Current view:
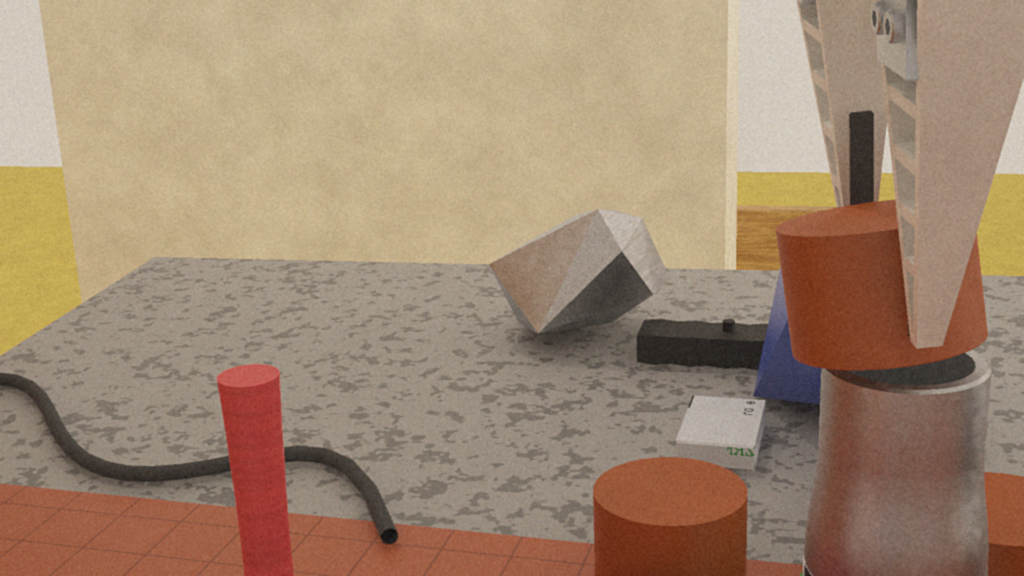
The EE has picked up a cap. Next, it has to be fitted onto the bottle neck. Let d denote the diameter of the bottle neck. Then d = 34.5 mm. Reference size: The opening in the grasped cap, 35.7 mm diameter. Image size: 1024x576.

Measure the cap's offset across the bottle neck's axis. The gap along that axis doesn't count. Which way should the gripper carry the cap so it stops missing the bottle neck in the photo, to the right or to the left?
It should carry it to the right.

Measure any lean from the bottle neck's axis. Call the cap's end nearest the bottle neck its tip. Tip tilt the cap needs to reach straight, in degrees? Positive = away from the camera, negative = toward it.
+5°

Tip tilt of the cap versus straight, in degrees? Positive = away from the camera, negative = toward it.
-5°

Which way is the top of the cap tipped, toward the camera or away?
away

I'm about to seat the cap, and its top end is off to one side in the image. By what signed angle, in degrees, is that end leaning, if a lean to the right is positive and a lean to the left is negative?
-9°
